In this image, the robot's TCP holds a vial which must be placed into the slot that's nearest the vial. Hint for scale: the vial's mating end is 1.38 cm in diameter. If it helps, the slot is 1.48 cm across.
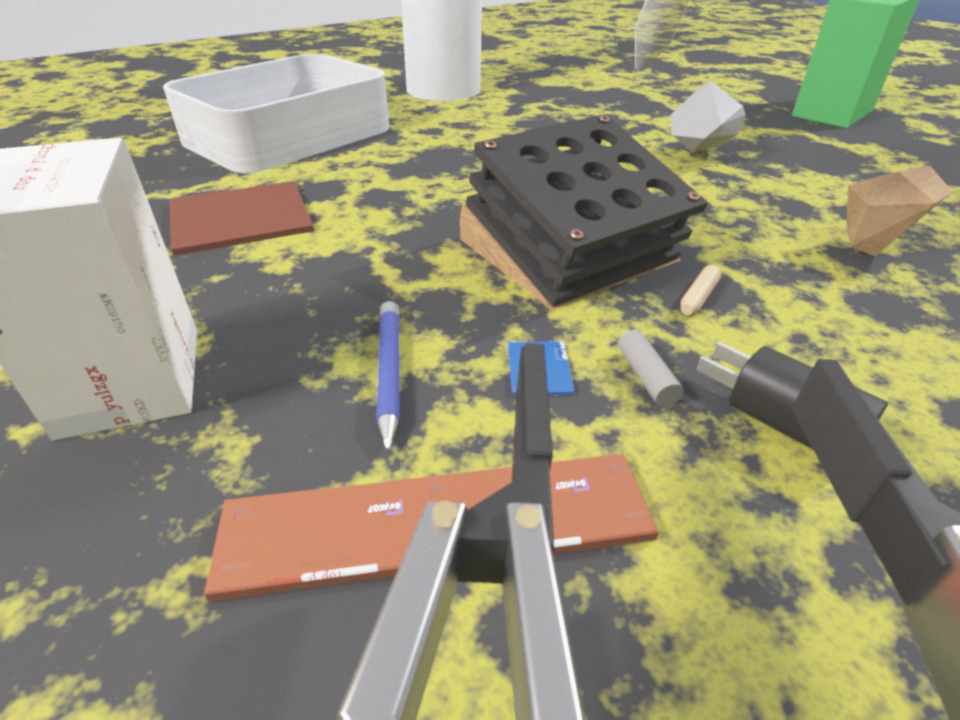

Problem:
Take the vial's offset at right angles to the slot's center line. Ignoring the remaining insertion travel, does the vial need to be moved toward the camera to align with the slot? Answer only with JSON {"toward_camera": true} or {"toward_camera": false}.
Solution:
{"toward_camera": true}
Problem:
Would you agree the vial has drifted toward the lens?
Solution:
No
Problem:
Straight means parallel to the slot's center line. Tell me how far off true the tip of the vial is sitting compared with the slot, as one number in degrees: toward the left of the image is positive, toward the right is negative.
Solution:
2°
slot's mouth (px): [590, 209]
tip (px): [639, 69]
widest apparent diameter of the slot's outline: 33 px
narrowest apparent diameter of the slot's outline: 19 px
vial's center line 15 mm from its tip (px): [656, 27]
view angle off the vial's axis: 68°
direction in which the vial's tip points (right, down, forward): [-0.19, 0.59, 0.79]
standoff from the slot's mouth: 61.7 mm
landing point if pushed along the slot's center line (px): [591, 204]
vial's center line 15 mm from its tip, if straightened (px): [654, 26]
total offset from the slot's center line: 4.1 mm
